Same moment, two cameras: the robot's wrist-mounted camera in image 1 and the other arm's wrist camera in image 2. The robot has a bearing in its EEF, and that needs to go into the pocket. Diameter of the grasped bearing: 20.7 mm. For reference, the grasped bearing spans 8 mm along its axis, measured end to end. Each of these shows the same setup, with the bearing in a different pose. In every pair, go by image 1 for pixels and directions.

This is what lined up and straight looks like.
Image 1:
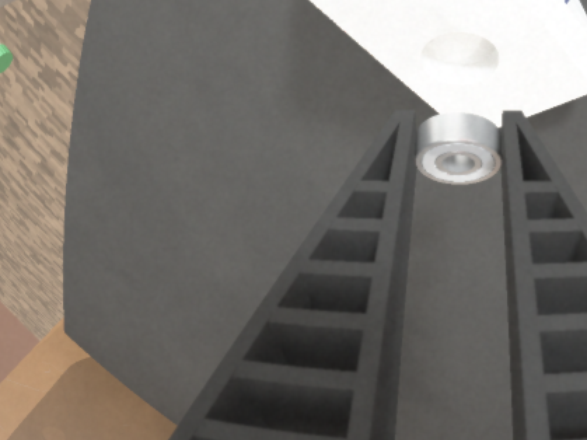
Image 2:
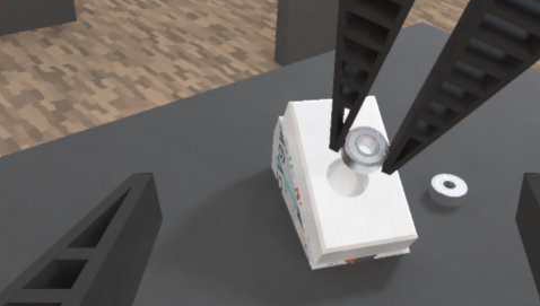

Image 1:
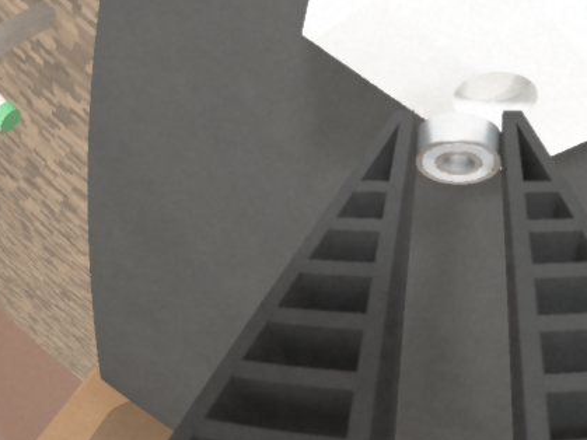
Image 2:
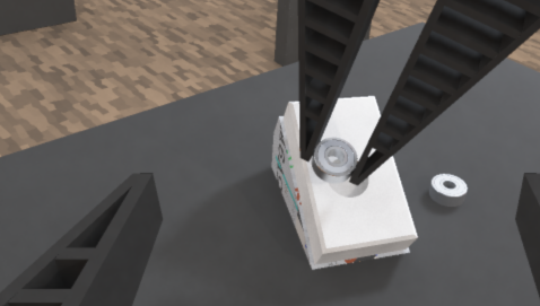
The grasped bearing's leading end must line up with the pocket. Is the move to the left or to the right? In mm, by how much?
right, 10 mm
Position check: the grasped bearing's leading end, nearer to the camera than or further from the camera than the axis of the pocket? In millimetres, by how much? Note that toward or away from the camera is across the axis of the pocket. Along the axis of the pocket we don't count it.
further, 2 mm
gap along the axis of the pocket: 9 mm

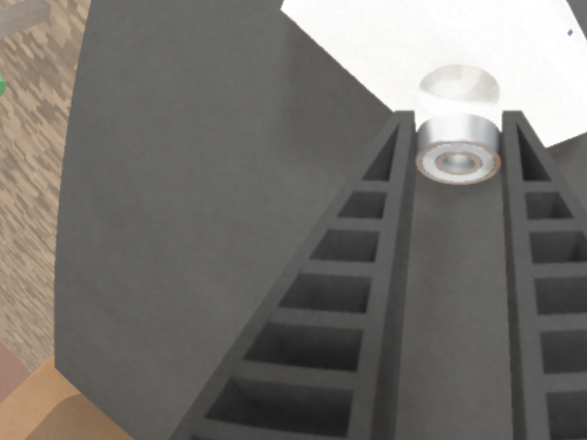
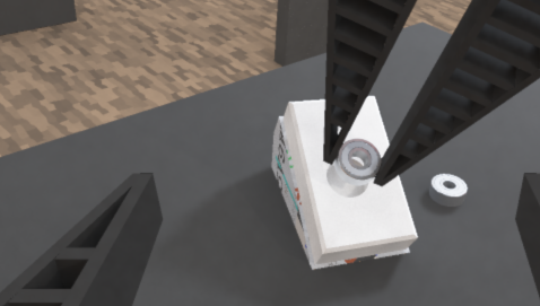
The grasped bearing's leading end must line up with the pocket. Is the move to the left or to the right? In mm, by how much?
0 mm
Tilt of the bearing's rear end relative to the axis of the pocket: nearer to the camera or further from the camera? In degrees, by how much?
further, 4 degrees
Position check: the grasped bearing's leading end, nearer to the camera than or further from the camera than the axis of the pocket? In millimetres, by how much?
0 mm
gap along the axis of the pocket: 14 mm

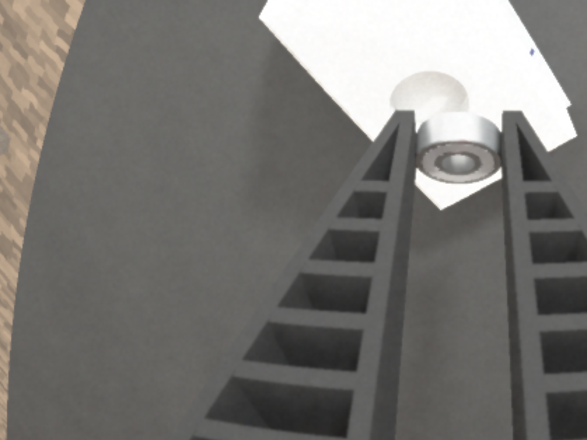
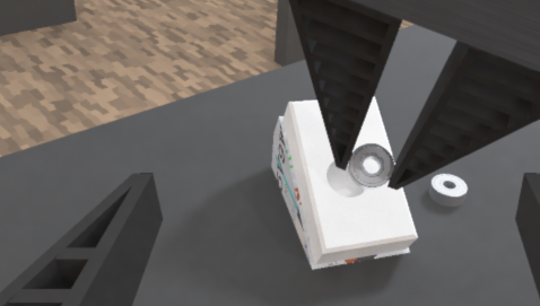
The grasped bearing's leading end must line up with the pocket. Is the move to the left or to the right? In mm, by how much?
left, 7 mm
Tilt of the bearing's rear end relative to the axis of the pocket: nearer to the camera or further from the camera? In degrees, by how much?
further, 19 degrees
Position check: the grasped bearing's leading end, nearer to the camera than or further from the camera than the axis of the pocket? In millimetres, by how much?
0 mm
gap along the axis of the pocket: 16 mm

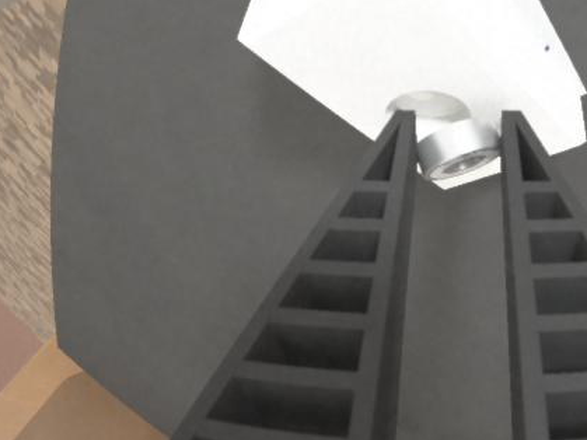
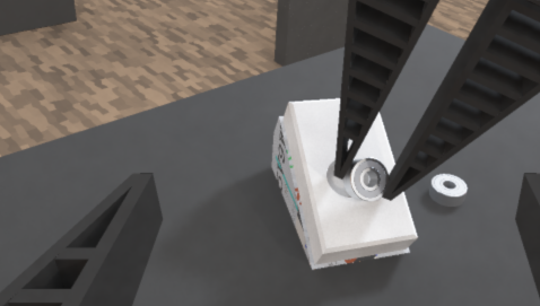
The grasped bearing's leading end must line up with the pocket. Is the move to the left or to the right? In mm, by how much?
left, 7 mm
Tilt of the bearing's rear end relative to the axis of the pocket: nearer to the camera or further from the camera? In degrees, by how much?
further, 16 degrees
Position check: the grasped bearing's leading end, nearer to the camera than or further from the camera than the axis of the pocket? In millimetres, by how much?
0 mm
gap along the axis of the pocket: 5 mm

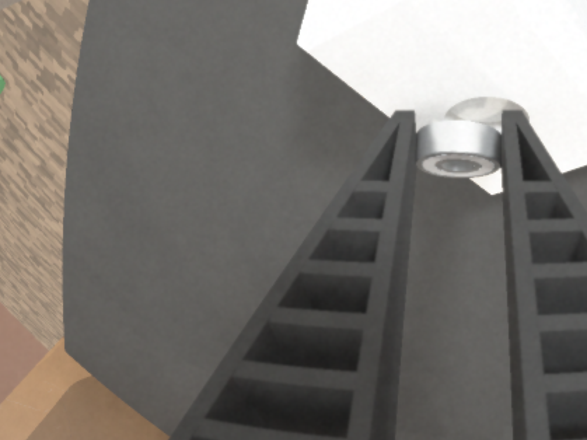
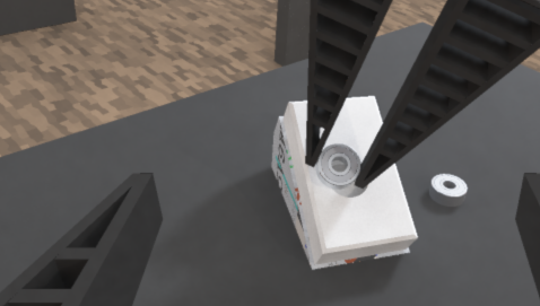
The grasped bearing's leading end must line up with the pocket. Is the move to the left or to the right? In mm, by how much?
right, 7 mm
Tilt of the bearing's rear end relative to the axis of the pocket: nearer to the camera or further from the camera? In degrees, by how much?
further, 13 degrees
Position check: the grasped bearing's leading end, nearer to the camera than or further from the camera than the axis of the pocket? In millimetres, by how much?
0 mm
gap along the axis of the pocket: 4 mm
